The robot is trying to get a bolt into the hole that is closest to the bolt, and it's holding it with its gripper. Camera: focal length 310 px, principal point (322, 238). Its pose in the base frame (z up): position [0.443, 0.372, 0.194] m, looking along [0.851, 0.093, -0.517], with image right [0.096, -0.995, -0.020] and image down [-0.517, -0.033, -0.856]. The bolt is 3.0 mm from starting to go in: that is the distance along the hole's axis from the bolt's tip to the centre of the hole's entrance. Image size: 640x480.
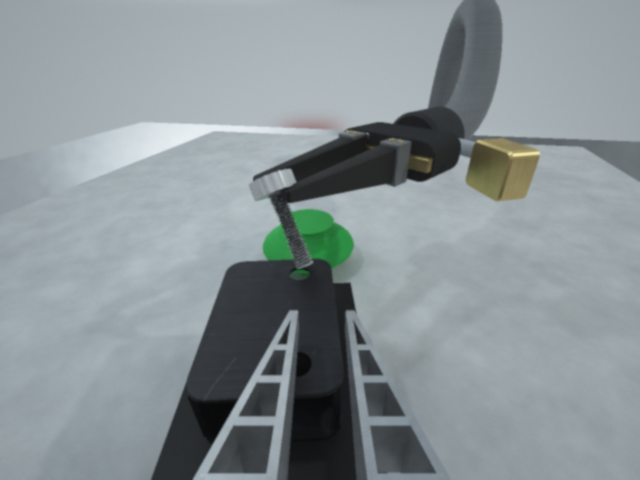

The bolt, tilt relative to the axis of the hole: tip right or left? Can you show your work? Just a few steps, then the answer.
Tip at (305, 265)
50 mm back along its center line: (276, 192)
If it were straight, that would be at (300, 193)
The difference has a component of 25.8 px left
At about 1.68 px/mm, that's 25.8 / 1.68 = 15.4 mm
Its tail end leans asin(15.4 / 50) = 18° that way, so its tip points right
Answer: right
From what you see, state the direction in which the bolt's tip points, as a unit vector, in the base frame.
[-0.37, -0.38, -0.85]
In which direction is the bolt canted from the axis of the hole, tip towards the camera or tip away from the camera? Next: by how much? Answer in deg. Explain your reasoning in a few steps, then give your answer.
If it were straight, the bolt would be seen about 54° from end-on
It's seen about 81° from end-on
Its tail end leans 81 - 54 = 27° away from the camera, so its tip points towards the camera
Answer: towards, 27°
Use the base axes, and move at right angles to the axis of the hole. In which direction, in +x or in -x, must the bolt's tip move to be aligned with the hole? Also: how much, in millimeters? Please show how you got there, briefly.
Move right ≈ -3.9 mm, along [0.19, -0.98, 0.00]
Move away from the camera ≈ -3.9 mm, along [0.98, 0.19, 0.00]
x: -3.9 × 0.19 + -3.9 × 0.98 = -4.6 mm
Answer: -x, 4.6 mm
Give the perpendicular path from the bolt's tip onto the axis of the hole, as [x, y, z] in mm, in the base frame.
[-4.5, 3.1, 0.0]
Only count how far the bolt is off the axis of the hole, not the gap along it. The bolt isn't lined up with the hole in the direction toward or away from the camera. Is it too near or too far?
Too far
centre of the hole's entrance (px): (299, 273)
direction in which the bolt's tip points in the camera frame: [0.36, 0.93, 0.09]
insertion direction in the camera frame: [0.02, 0.86, 0.52]
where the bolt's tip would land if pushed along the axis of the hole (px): (305, 269)
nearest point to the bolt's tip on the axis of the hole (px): (299, 269)
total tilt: 32°
